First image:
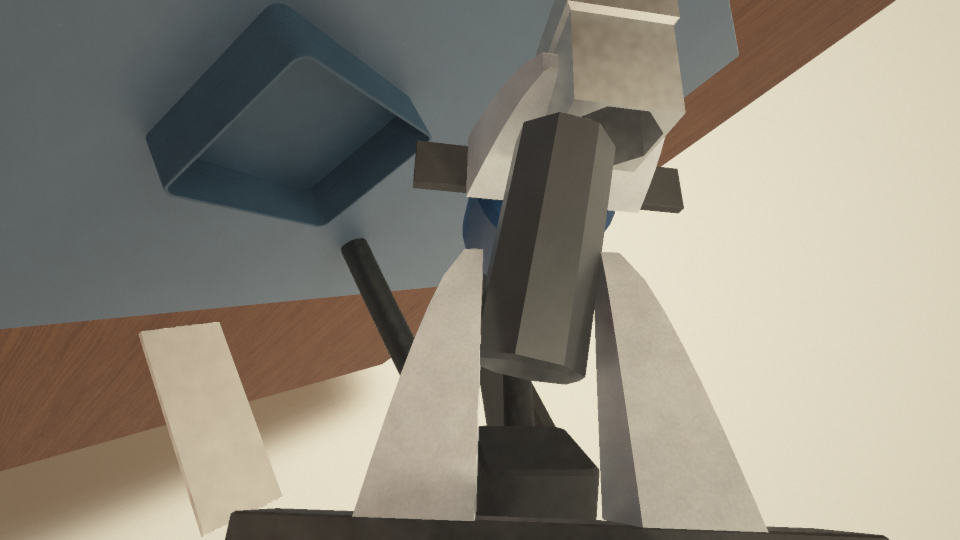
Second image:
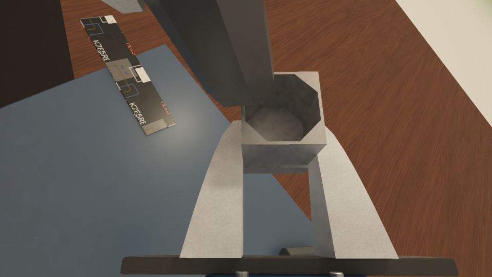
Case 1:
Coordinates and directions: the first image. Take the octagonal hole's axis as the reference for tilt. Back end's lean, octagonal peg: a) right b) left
b

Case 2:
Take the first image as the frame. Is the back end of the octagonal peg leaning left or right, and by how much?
Left, 10°

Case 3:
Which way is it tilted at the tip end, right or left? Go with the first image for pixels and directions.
right

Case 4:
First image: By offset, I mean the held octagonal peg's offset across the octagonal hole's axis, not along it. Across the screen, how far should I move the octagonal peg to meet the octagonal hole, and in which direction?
13.2 mm to the right

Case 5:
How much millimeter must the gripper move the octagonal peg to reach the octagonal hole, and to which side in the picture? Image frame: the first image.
13.2 mm to the right

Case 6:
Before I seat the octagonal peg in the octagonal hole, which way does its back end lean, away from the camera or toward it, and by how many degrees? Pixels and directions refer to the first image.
Toward the camera, by 3 degrees.

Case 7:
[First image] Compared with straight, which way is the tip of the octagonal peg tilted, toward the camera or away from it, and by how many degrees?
Away from the camera, 3°

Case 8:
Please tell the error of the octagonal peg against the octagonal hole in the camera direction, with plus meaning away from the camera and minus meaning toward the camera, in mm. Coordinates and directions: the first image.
-14.8 mm

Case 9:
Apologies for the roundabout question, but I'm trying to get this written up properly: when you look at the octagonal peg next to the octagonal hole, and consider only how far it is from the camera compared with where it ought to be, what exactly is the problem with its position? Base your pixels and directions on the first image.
It's too close to the camera
